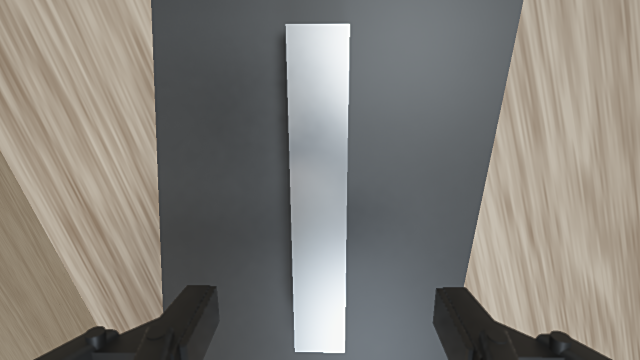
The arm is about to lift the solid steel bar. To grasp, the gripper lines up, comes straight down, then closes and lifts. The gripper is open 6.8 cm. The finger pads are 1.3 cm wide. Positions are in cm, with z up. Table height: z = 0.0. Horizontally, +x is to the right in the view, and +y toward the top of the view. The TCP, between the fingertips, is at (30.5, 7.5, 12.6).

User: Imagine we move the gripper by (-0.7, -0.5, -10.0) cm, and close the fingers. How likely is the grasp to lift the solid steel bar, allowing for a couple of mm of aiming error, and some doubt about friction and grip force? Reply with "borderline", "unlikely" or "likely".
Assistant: borderline

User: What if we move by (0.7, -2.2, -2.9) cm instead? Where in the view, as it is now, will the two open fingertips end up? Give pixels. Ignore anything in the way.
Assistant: (258, 308) and (426, 310)

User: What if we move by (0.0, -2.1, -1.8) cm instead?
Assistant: (236, 323) and (416, 325)

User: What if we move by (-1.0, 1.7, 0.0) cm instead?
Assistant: (183, 254) and (406, 256)

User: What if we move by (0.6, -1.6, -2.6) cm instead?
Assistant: (255, 298) and (428, 300)

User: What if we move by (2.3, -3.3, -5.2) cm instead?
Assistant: (302, 300) and (447, 301)

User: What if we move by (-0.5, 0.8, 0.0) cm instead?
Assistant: (201, 279) and (420, 281)
